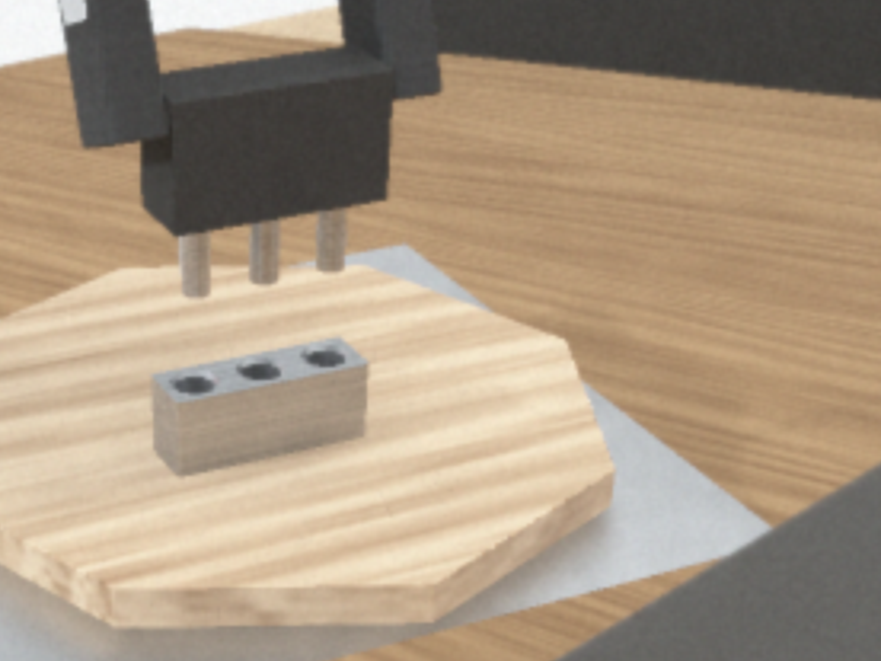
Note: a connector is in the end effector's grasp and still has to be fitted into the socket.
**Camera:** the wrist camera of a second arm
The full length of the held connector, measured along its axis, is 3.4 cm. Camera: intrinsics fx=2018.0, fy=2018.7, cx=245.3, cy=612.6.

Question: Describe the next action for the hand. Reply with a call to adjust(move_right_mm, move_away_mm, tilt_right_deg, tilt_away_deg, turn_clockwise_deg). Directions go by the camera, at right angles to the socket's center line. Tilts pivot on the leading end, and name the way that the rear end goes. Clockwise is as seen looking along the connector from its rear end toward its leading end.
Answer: adjust(-0.3, 0.2, 0, 0, 0)
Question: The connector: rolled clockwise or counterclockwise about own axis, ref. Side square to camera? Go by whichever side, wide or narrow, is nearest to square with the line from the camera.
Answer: counterclockwise
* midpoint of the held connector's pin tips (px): (264,279)
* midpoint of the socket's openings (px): (260,368)
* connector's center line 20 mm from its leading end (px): (265,161)
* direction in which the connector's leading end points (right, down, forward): [-0.01, 0.83, 0.56]
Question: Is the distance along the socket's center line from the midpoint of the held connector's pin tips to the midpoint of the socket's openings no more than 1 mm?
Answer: no
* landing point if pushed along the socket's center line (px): (262,369)
